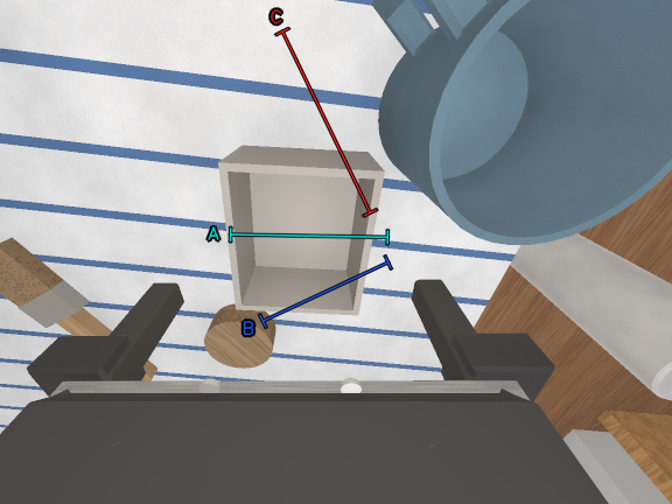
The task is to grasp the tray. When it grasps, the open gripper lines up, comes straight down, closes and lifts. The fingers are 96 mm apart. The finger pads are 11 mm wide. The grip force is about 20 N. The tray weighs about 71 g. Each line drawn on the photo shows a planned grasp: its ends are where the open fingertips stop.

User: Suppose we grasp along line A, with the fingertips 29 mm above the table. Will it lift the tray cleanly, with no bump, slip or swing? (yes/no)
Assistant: yes
